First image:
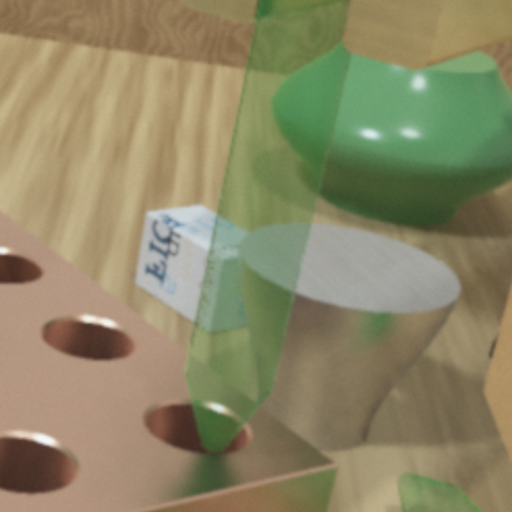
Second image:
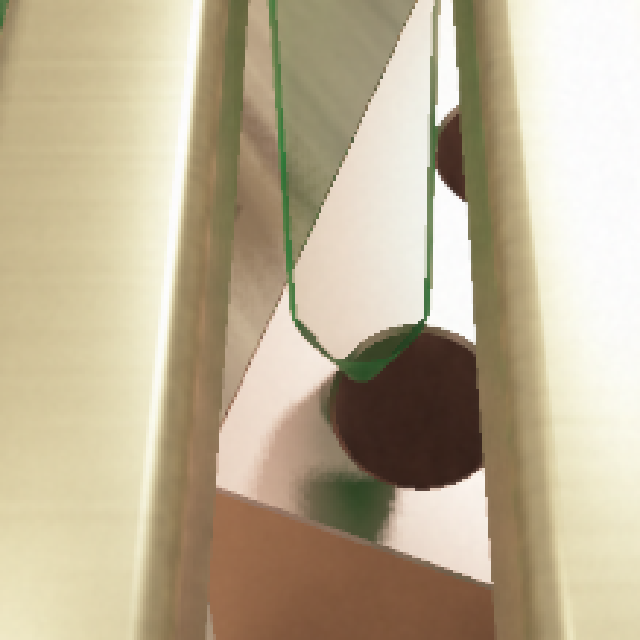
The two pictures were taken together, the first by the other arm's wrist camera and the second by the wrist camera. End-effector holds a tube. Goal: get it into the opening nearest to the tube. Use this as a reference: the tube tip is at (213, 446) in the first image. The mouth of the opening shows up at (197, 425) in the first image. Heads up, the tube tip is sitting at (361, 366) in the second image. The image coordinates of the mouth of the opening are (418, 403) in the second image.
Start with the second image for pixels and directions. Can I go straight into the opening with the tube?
No. Shift the tube 5.5 mm to the right and 3.7 mm nearer to the camera. Then push it straight in.
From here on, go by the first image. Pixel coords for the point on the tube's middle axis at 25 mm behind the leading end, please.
(246, 296)
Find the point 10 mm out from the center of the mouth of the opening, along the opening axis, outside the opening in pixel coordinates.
(208, 368)
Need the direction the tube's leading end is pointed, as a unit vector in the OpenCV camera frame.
[-0.13, 0.89, 0.44]
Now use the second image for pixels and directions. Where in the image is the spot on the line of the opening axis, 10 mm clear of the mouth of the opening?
(421, 345)
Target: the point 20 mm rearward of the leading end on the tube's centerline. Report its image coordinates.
(359, 245)
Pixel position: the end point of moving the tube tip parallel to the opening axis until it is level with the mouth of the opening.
(361, 367)
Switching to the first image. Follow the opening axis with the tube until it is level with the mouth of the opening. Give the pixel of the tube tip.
(213, 447)
